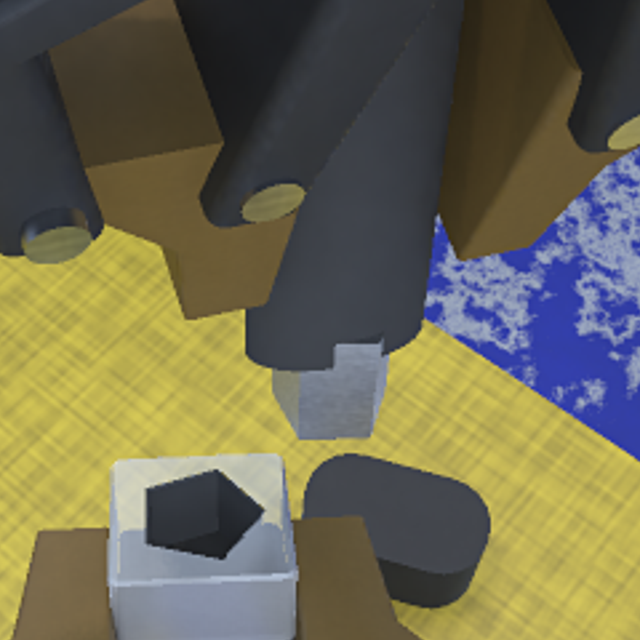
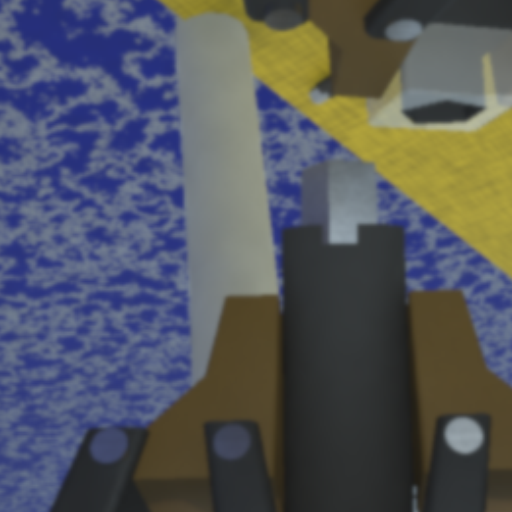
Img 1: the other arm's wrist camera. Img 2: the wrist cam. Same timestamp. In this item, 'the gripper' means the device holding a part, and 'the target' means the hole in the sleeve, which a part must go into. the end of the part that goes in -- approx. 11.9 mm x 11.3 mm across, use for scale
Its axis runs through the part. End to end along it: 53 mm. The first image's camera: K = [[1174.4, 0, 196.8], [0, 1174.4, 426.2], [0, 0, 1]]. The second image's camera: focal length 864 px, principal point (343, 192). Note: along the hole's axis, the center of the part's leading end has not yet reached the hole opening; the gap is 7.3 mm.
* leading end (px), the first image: (329, 408)
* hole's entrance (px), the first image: (199, 513)
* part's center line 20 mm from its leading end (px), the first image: (340, 245)
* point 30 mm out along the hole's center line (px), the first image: (188, 272)
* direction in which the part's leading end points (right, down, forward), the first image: [0.02, 0.74, 0.67]
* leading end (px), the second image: (341, 168)
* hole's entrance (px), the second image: (442, 113)
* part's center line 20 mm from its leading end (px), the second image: (344, 299)
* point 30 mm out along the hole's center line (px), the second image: (453, 313)
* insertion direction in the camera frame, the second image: [-0.03, -0.98, 0.20]
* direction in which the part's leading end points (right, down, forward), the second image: [-0.02, -0.98, 0.20]
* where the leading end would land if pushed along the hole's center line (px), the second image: (340, 122)
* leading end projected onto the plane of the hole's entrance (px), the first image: (326, 458)
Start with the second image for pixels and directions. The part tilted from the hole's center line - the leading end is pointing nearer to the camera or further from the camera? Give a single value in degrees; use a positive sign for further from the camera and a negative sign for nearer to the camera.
0
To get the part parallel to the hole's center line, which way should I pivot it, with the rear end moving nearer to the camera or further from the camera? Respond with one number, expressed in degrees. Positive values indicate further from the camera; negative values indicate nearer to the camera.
0
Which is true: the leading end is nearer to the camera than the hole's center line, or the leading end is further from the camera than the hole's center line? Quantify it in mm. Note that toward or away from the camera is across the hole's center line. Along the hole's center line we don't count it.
2.2 mm further
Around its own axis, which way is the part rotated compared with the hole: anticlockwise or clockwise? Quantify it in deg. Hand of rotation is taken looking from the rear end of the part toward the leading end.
16° anticlockwise
